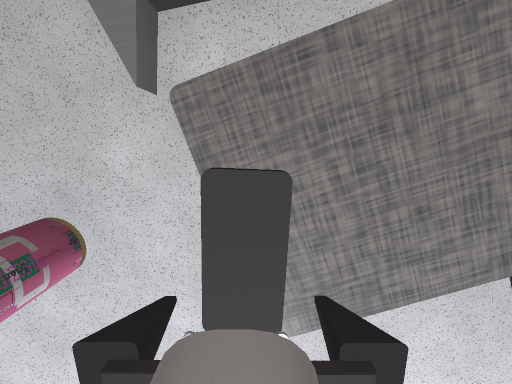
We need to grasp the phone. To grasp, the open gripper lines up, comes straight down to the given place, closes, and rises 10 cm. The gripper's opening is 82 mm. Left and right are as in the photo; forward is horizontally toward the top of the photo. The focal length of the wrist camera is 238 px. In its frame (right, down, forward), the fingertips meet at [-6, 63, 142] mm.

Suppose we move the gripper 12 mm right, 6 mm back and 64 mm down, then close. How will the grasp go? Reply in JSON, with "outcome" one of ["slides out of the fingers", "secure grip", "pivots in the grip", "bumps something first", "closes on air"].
{"outcome": "bumps something first"}

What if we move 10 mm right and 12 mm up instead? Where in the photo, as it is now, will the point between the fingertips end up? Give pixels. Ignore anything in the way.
[262, 312]

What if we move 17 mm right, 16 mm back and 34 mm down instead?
[271, 288]

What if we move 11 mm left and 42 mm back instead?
[228, 357]
